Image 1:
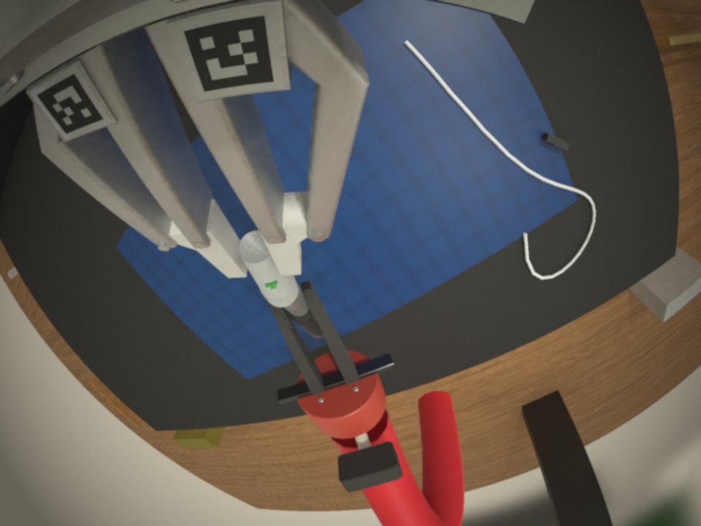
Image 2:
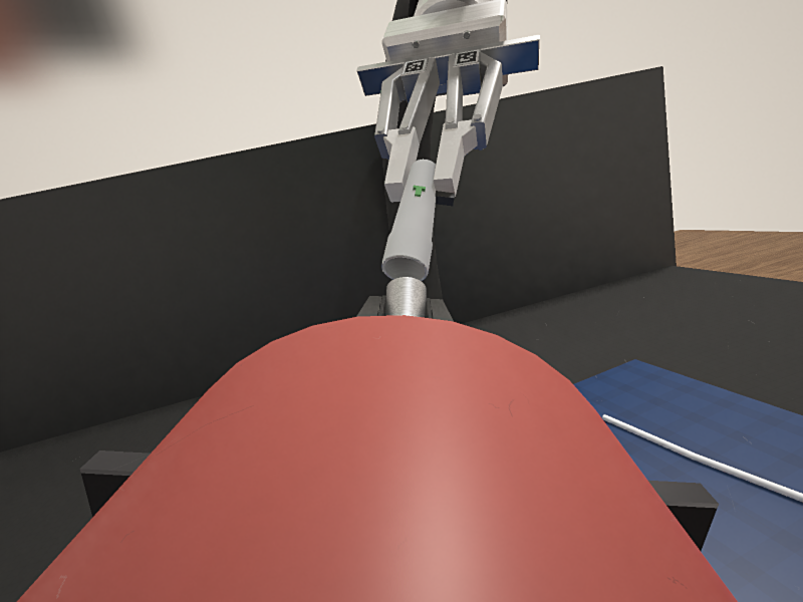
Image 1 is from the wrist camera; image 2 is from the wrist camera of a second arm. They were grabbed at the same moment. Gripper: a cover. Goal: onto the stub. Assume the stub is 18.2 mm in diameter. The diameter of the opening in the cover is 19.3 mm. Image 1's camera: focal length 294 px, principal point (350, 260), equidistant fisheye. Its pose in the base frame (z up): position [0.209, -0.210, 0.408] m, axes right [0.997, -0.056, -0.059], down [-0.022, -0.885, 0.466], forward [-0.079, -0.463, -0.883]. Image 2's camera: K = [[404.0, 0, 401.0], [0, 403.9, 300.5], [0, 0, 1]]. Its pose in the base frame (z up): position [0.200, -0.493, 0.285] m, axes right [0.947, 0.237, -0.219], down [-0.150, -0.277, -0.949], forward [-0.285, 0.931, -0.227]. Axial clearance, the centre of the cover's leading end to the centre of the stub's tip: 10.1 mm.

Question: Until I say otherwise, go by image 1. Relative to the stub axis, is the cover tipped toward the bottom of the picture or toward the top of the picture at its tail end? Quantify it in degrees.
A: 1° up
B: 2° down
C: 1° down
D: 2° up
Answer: B
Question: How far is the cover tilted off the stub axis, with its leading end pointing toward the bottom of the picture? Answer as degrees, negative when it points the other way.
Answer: -2
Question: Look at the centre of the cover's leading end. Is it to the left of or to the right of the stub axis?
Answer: left
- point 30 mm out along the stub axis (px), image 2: (408, 242)
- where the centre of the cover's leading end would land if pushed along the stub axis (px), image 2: (403, 287)
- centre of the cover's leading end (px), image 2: (404, 270)
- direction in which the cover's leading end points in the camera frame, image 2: [-0.16, 0.84, -0.52]
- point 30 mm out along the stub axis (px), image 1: (273, 277)
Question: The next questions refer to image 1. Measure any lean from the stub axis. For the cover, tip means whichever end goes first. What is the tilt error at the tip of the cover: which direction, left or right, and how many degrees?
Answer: Left, 8°
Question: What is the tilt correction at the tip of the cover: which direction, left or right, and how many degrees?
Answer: Right, 8°
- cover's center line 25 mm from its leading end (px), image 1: (274, 278)
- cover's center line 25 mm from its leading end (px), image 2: (412, 230)
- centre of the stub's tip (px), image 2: (406, 289)
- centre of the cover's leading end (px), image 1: (281, 290)
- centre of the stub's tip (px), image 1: (287, 292)
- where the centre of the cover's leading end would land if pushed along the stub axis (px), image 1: (286, 295)
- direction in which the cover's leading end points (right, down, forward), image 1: [-0.05, 0.37, 0.93]
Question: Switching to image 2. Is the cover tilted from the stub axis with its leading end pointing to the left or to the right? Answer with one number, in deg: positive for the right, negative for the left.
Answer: -7
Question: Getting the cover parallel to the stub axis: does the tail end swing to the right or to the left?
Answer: left
